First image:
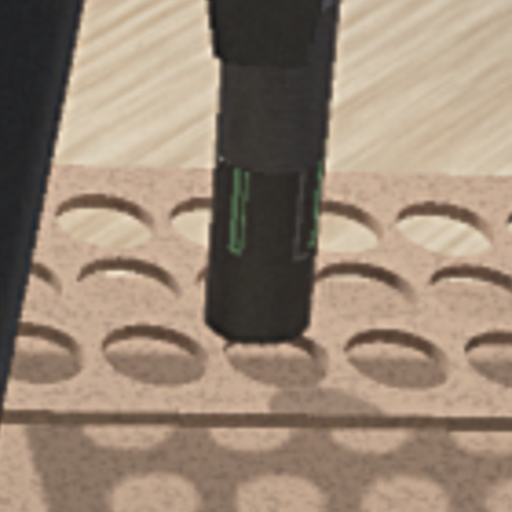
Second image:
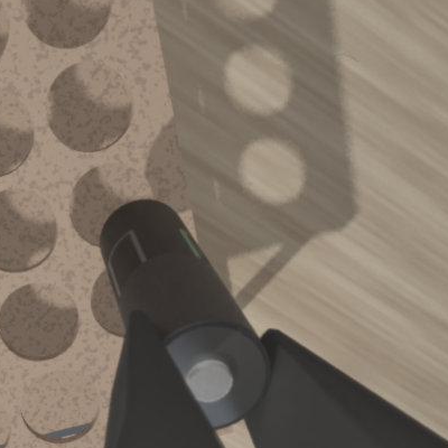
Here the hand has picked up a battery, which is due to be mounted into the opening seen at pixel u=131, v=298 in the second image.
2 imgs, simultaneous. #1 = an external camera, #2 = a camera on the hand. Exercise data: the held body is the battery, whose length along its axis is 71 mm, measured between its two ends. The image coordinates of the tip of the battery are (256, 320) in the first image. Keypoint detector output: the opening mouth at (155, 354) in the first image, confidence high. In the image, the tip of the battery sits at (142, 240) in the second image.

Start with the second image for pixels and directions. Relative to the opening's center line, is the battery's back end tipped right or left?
left
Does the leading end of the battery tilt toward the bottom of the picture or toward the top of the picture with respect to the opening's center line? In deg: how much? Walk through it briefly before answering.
Leading end at (142, 240)
50 mm back along its center line: (183, 327)
If it were straight, that would be at (194, 293)
The difference has a component of 34.9 px toward the bottom of the picture
At about 5.18 px/mm, that's 34.9 / 5.18 = 6.7 mm
Its back end leans asin(6.7 / 50) = 8° that way, so its leading end points toward the top of the picture
Answer: 8° up
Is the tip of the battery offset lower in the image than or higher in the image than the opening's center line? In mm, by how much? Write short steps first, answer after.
Leading end at (142, 240), opening at (131, 298)
Gap along the axis ≈ 11.5 mm
Pushed straight in, it lands at (133, 231)
Its miss has a component of 67.3 px toward the top of the picture
Scale that way ≈ 3.74 px/mm
Offset = 67.3 / 3.74 = 18.0 mm
Answer: 18.0 mm higher
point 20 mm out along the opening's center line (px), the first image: (174, 270)
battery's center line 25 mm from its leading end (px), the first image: (265, 207)
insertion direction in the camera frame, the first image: [-0.08, 0.77, 0.64]
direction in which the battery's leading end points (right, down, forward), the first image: [0.05, 0.80, 0.60]
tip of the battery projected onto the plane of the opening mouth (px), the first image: (244, 368)
